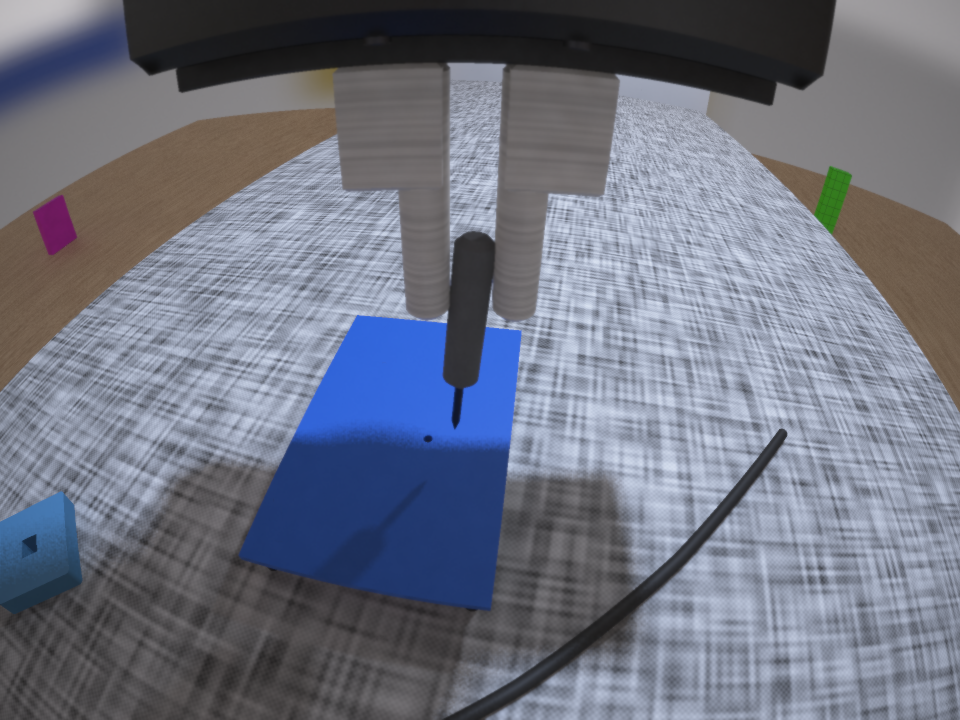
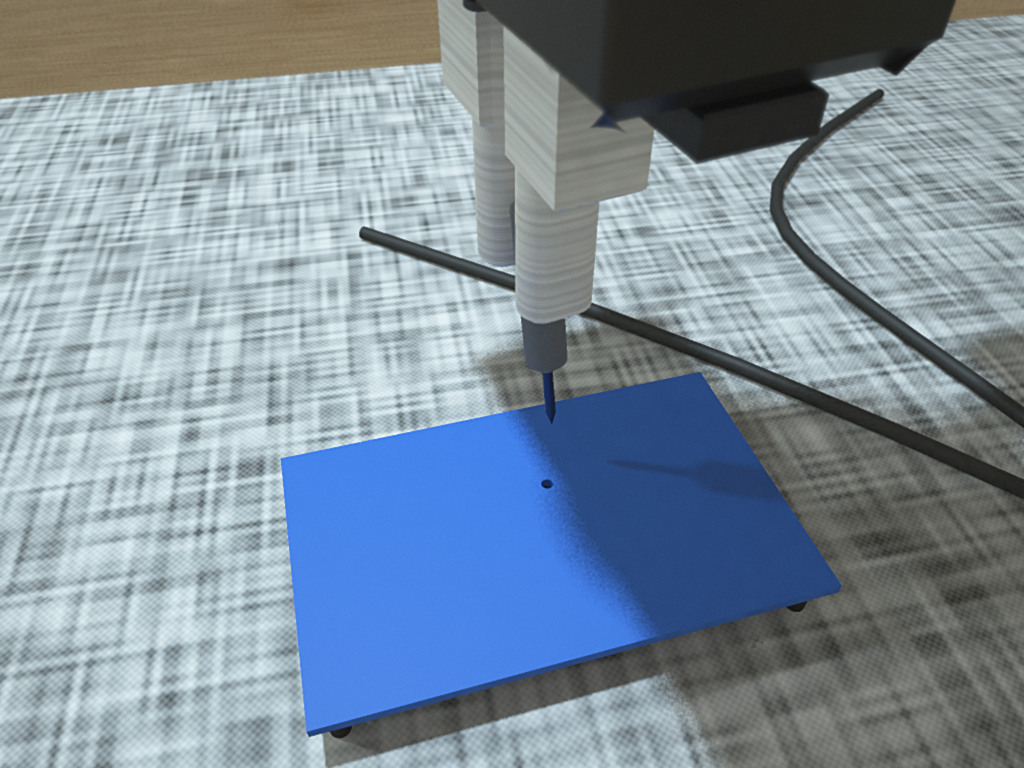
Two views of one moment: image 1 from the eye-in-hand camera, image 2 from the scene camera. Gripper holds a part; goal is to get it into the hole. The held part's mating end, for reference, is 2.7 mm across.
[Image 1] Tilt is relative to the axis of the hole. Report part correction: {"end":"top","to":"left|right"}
{"end":"top","to":"left"}

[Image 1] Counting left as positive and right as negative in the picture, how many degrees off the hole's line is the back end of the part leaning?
-5°

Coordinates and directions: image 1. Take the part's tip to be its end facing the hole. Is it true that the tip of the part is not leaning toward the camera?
No

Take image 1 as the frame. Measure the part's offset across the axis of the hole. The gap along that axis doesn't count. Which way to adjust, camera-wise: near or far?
Far.

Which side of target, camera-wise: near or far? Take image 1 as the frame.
Near.

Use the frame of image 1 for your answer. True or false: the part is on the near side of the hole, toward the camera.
True

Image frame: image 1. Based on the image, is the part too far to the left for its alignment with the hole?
No

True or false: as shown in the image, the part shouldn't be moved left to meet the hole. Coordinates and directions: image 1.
False
